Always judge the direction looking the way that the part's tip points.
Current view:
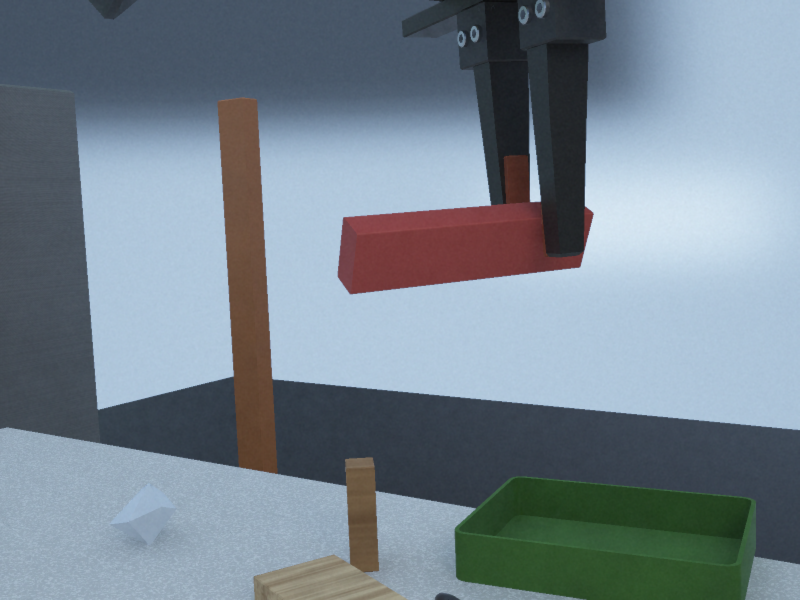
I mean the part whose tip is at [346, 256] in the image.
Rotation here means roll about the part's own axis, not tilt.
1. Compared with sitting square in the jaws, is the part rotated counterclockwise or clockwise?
Counterclockwise

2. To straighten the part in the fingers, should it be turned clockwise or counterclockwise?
Clockwise
